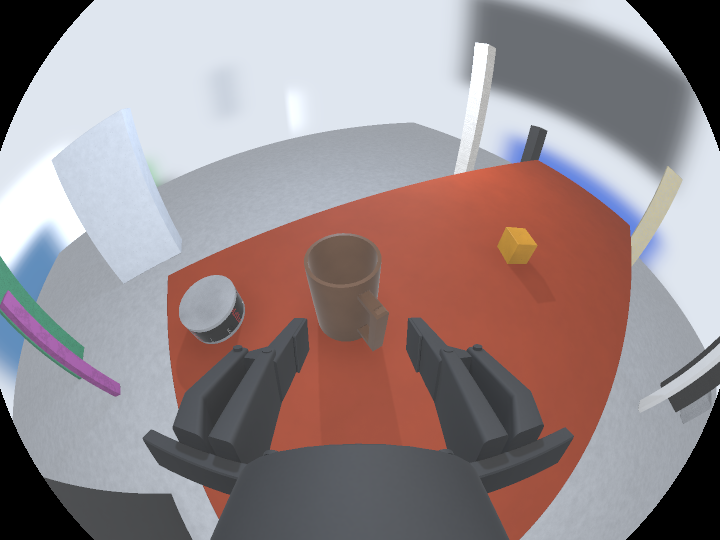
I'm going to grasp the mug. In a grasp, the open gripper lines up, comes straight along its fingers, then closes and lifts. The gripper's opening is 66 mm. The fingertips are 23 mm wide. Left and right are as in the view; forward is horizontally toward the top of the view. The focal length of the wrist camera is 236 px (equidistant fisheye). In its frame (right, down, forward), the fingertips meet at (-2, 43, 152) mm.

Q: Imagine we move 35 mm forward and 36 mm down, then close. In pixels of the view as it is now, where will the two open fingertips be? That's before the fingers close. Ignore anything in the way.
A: (319, 318) and (395, 318)

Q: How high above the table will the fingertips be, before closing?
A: 66 mm

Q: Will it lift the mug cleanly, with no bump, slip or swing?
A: Yes.
